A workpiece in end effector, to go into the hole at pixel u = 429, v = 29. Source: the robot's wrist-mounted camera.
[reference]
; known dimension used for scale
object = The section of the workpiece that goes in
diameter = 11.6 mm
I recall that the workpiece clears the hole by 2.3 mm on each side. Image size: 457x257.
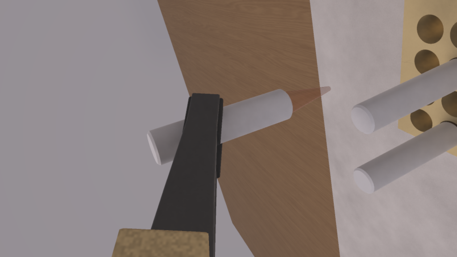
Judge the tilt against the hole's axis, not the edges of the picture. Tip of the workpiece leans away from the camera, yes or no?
Yes

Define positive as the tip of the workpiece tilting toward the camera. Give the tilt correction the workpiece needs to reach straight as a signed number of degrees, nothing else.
5

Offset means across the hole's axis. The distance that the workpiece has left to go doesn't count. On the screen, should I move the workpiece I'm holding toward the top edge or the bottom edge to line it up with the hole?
top

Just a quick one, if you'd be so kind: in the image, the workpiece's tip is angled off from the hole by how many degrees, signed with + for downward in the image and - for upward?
+4°

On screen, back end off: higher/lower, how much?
Higher, 4°

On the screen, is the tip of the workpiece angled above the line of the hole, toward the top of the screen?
No

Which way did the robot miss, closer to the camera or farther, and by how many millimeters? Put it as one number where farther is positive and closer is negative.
+5.8 mm
